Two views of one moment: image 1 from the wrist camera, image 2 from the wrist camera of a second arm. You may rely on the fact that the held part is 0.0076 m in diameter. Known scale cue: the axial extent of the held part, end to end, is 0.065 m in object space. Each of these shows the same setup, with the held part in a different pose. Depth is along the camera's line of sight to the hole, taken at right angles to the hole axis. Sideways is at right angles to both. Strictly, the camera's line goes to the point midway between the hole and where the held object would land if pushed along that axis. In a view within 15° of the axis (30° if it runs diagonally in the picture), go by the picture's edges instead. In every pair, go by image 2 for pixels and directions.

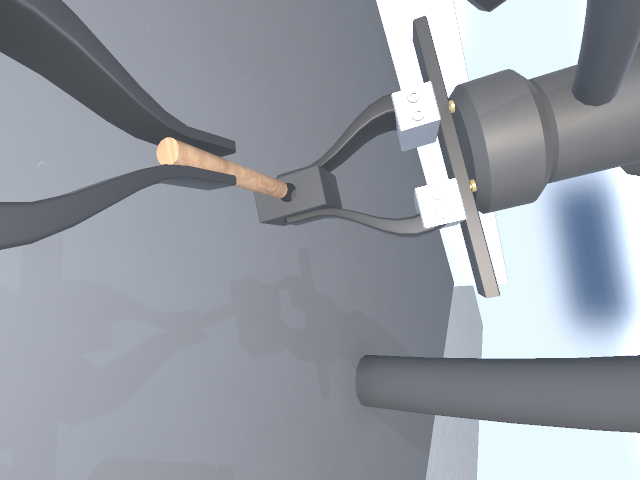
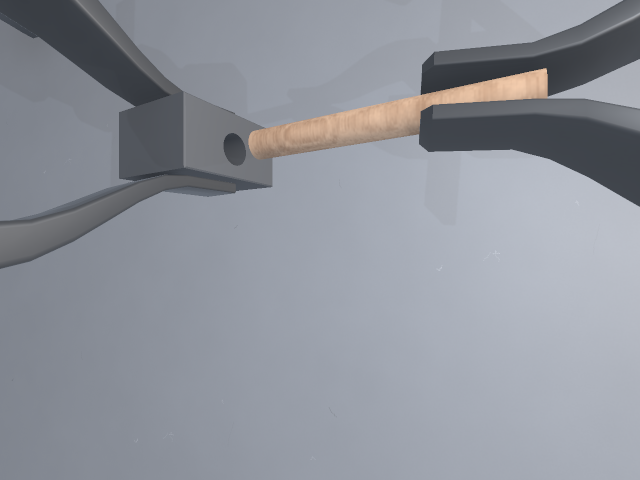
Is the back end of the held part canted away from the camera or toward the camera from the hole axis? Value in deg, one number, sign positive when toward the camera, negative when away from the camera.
0

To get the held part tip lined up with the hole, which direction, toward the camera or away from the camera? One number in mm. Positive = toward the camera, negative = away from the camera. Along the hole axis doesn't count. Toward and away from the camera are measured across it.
0.0

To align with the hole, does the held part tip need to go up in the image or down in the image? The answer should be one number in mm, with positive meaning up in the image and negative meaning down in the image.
0.0
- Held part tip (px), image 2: (258, 145)
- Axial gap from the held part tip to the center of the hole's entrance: 8.1 mm

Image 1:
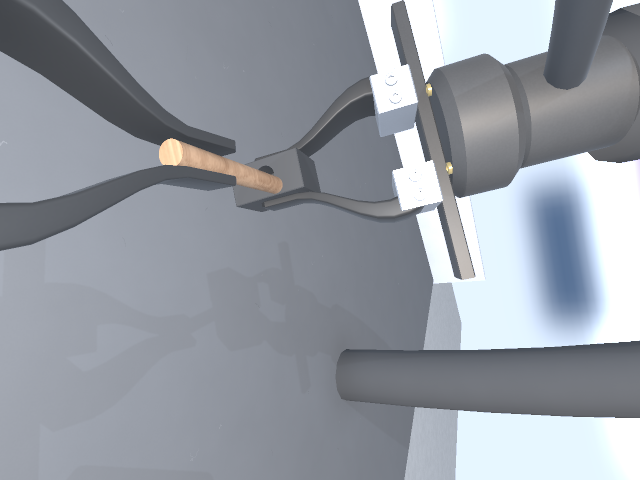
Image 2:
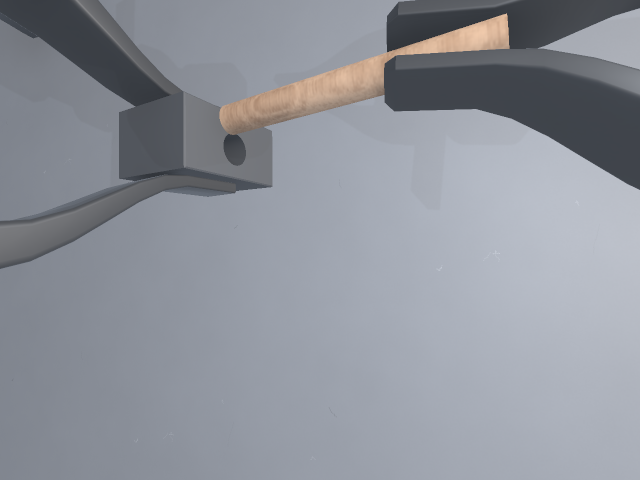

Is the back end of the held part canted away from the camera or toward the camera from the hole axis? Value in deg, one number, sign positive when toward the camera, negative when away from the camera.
-1

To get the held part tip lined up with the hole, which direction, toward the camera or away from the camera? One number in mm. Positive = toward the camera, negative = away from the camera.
-1.8

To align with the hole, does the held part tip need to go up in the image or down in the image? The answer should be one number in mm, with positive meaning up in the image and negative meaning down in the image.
-7.7
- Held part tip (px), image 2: (229, 120)
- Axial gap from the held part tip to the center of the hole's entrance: 2.6 mm

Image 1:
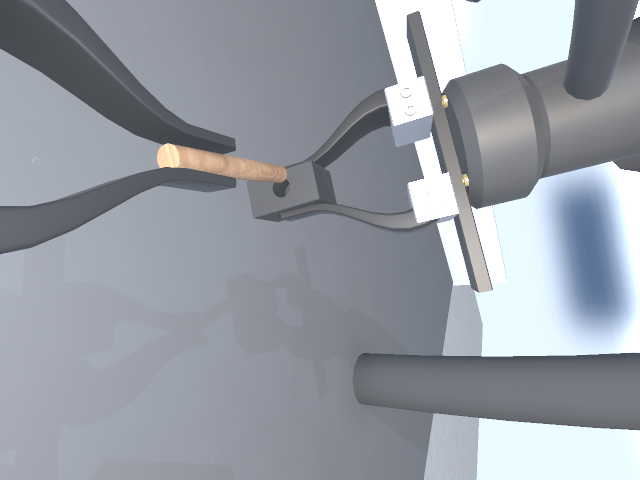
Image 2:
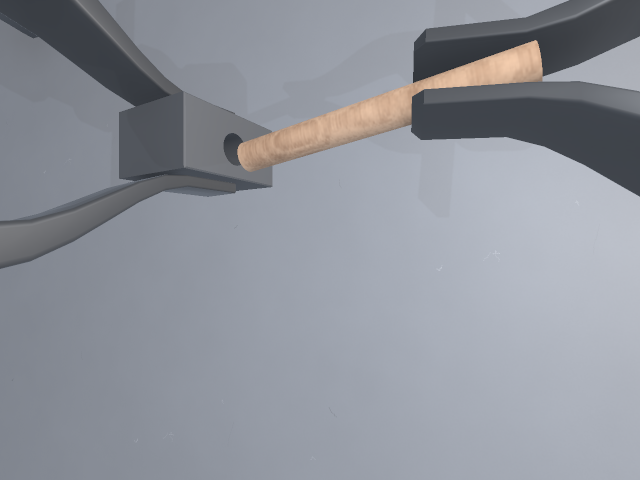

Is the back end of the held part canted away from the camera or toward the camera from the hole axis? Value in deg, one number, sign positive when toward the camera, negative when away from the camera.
-4

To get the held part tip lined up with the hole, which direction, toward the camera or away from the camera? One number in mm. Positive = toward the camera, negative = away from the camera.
-4.6

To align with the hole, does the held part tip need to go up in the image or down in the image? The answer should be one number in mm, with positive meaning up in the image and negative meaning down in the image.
2.5
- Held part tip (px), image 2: (247, 157)
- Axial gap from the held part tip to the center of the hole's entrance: 7.5 mm

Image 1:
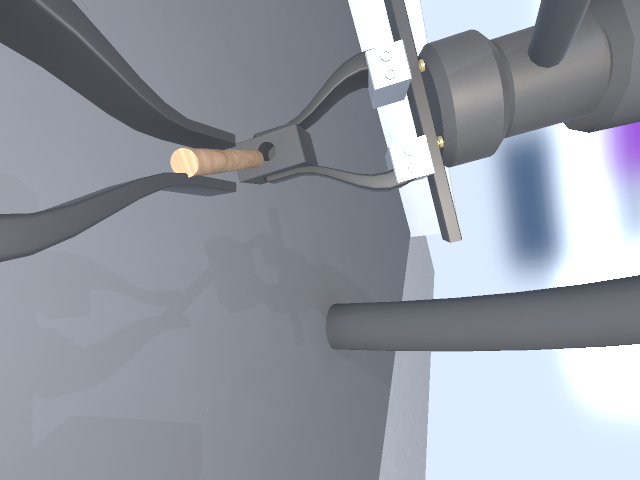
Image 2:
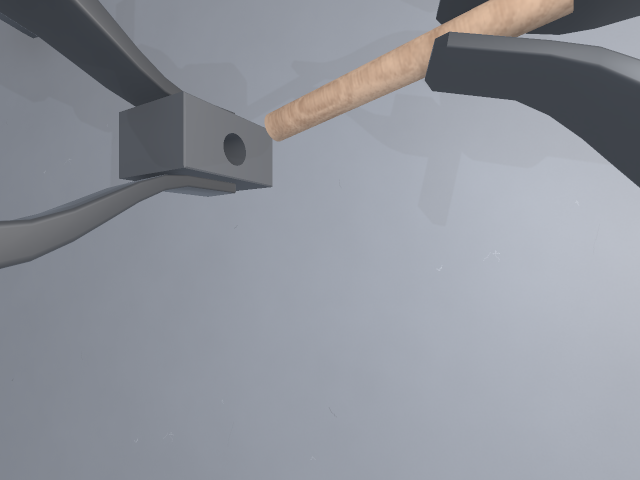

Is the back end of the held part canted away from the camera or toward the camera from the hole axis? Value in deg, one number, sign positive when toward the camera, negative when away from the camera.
1

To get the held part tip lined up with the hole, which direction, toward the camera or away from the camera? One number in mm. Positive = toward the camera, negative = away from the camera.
3.4

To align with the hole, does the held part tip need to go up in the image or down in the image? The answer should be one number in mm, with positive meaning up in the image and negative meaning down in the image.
-3.6
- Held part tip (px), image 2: (274, 127)
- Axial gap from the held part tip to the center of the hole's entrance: 12.3 mm

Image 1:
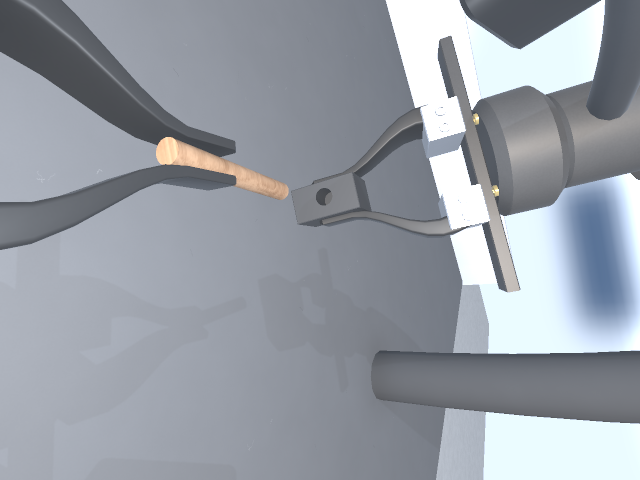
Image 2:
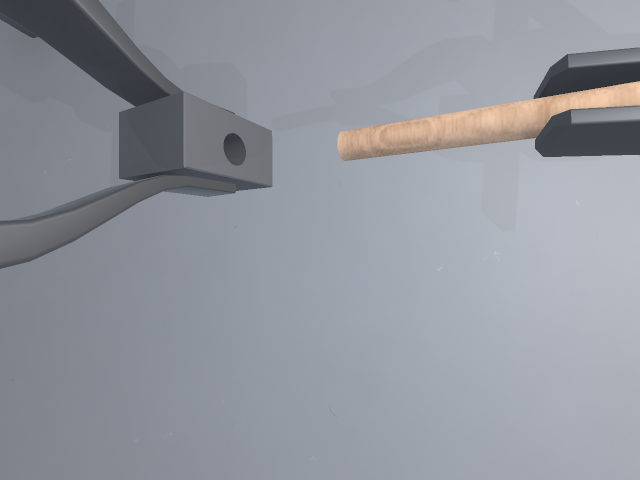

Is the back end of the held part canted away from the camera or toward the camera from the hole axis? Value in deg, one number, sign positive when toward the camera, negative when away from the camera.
0

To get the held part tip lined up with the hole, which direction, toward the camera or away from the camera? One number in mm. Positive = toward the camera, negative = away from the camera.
8.6

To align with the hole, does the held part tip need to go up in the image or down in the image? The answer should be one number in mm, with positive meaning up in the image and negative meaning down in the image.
4.0
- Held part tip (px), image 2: (343, 146)
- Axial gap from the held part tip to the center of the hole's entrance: 29.1 mm

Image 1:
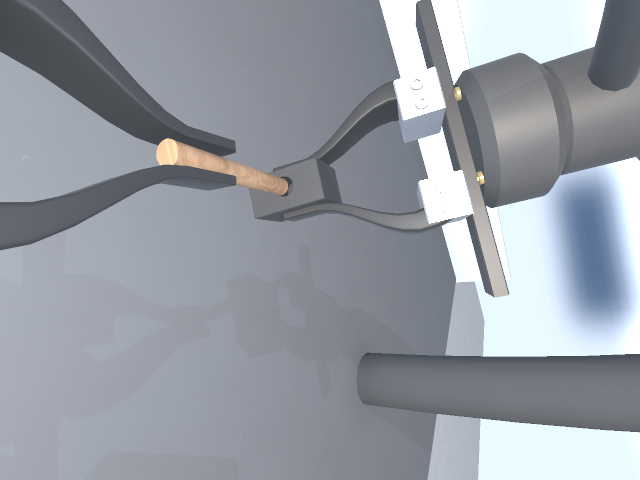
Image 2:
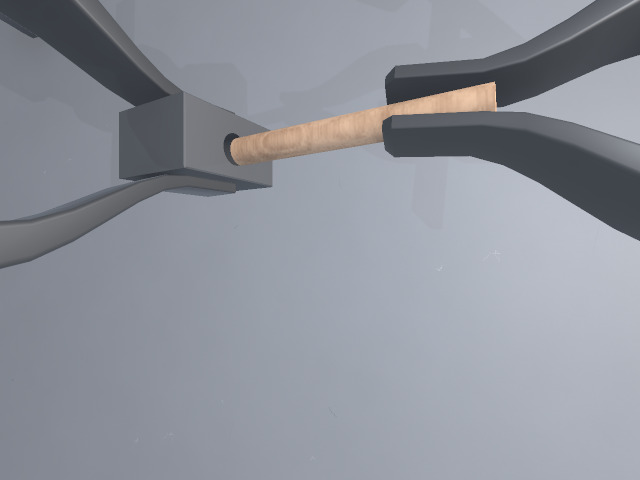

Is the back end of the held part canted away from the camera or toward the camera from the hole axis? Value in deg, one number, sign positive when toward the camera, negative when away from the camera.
-1

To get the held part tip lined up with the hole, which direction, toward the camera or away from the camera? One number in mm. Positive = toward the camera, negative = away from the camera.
1.5

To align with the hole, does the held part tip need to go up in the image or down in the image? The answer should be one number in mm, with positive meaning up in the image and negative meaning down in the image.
0.9
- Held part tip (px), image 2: (239, 151)
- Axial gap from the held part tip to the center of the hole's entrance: 0.2 mm
